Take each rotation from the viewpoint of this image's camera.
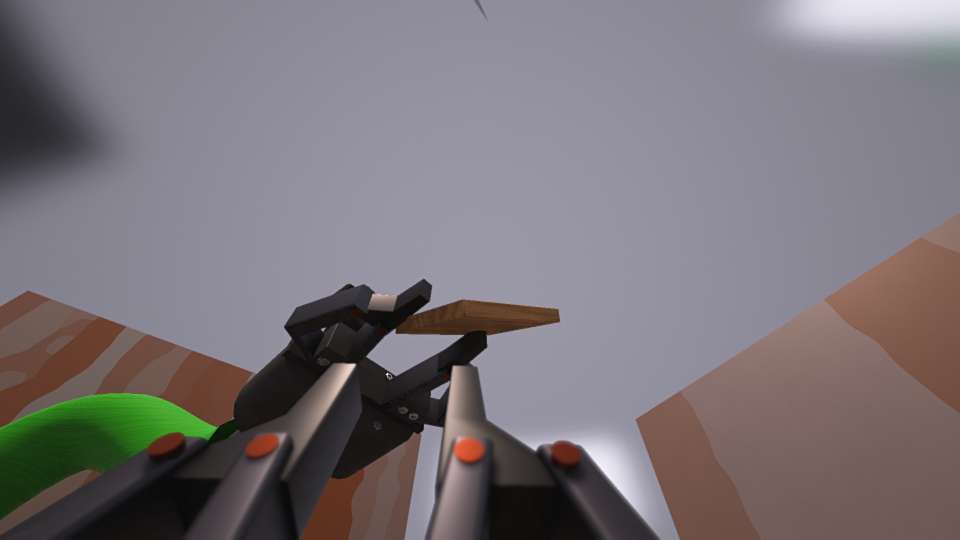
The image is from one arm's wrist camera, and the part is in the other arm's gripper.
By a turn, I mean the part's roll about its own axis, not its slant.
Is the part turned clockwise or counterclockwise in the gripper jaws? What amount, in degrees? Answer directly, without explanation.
Counterclockwise, 32 degrees
